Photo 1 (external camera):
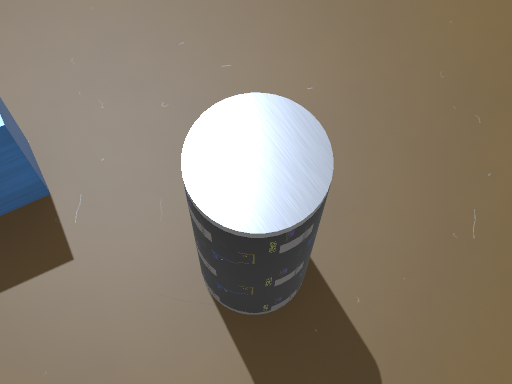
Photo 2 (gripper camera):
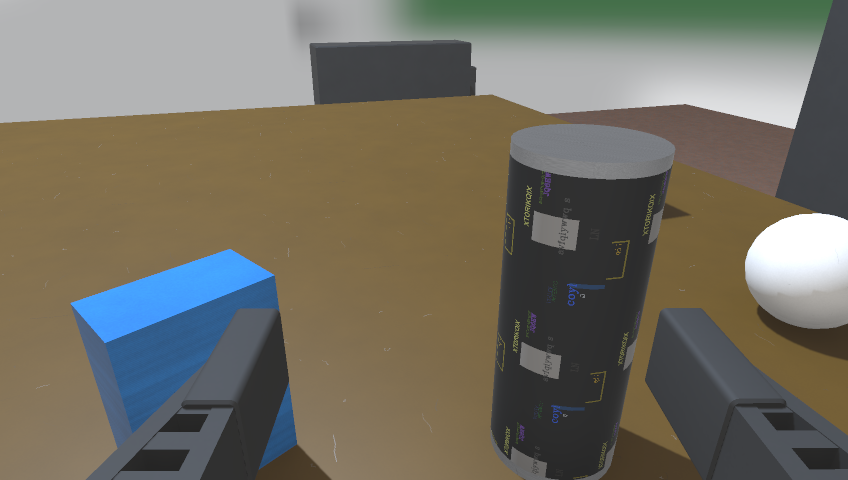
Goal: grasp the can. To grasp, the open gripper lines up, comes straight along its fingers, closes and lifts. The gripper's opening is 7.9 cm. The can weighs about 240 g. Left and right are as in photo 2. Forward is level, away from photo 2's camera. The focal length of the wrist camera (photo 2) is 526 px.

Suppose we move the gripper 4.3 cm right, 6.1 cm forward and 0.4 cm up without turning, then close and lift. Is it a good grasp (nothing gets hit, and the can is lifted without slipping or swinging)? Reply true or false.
false

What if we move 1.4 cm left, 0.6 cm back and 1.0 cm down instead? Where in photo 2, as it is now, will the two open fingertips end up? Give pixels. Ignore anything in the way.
[215, 402] and [586, 401]

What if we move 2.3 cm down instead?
[295, 430] and [633, 430]

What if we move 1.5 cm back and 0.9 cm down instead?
[271, 429] and [673, 428]

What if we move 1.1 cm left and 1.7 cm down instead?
[247, 409] and [591, 408]
